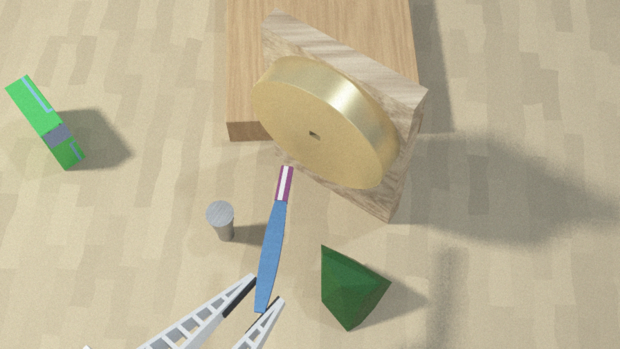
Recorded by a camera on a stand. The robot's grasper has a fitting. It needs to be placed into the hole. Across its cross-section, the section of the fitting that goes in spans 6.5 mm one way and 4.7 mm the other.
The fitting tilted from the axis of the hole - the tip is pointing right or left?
Left

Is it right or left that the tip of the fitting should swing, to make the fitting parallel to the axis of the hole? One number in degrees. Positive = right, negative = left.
24

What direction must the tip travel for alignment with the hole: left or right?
Right

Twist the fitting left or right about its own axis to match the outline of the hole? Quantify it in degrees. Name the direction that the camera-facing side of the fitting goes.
Hard to tell from this view: probably between 30° left and 7° right. I'd look again from closer, or from another side.

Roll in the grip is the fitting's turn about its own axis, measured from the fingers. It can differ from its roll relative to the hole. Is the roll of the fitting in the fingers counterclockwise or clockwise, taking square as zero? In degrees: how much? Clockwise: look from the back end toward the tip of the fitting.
Unclear from this view: somewhere between 28° clockwise and 9° counterclockwise. A closer look or another angle would help.

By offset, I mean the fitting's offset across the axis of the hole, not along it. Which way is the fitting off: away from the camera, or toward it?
toward
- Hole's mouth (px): (314, 135)
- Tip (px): (287, 167)
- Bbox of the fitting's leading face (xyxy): [281, 165, 293, 170]
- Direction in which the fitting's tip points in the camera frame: [0.16, -0.89, 0.43]
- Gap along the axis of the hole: 25.0 mm
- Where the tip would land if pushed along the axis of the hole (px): (314, 132)
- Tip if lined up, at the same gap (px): (287, 170)
